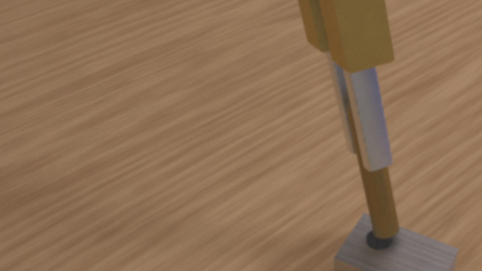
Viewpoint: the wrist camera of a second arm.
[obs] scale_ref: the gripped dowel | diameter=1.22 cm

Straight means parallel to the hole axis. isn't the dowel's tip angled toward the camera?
yes
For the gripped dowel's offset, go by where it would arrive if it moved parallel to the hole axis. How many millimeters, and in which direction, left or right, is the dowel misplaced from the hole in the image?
3 mm, right
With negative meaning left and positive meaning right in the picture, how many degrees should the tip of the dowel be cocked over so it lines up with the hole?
-13°
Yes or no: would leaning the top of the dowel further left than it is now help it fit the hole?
no
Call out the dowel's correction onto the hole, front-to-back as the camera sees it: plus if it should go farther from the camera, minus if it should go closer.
-2 mm
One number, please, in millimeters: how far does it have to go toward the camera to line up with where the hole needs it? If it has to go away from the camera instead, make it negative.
+2 mm
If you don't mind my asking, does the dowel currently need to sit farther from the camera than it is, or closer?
closer
